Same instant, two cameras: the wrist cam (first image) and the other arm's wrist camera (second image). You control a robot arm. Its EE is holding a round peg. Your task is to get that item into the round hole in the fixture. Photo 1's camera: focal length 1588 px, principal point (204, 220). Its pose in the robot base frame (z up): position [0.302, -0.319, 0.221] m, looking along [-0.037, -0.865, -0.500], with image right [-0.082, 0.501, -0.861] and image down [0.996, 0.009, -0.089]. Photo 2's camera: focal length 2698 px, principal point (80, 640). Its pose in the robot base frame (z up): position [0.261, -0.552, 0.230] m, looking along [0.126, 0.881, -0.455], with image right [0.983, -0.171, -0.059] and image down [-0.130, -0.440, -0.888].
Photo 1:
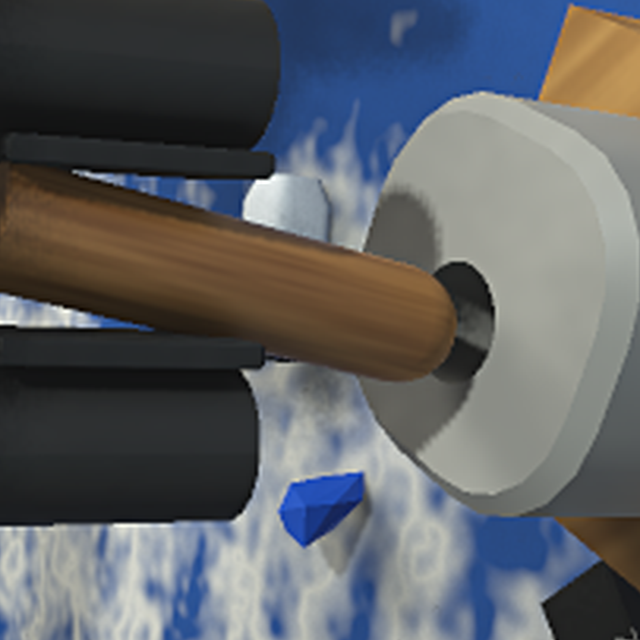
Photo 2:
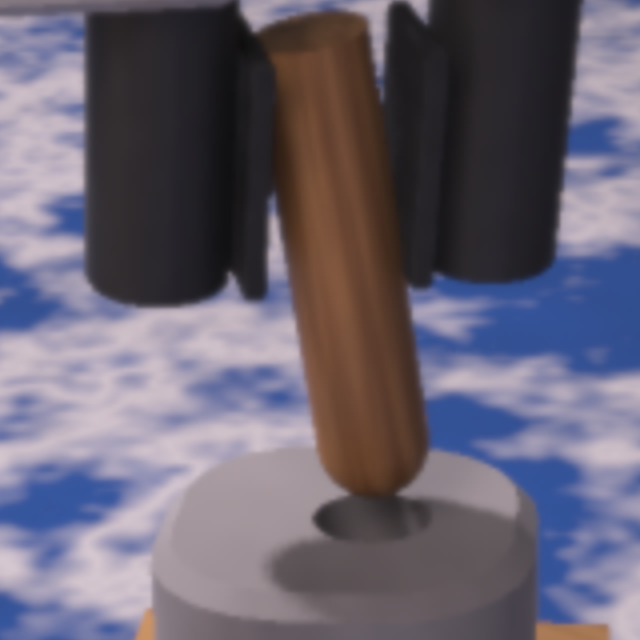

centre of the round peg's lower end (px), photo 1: (442, 334)
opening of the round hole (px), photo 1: (454, 322)
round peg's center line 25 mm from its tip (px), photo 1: (82, 244)
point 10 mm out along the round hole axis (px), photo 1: (323, 312)
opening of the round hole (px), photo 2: (372, 517)
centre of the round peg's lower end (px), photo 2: (380, 490)
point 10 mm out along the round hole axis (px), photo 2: (370, 373)
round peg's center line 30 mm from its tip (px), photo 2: (310, 47)
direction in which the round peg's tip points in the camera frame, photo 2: [0.19, 0.85, 0.49]
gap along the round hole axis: 1.5 mm
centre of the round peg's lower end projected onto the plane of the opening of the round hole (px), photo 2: (381, 511)
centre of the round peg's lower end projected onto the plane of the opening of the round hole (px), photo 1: (461, 336)
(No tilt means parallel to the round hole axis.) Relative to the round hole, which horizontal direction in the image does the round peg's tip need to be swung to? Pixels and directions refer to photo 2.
Left
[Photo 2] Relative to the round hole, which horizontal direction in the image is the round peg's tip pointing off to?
Right
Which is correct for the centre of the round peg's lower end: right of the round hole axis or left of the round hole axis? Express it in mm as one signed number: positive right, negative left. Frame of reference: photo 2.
0.6
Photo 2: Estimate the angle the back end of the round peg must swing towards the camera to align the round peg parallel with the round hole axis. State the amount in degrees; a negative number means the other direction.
-4
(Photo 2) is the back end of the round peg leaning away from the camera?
no
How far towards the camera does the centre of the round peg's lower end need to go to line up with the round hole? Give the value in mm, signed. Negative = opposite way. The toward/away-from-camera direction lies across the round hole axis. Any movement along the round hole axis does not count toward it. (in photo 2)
0.9
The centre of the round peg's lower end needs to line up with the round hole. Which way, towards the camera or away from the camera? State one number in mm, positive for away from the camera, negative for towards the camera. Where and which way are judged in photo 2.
-0.9
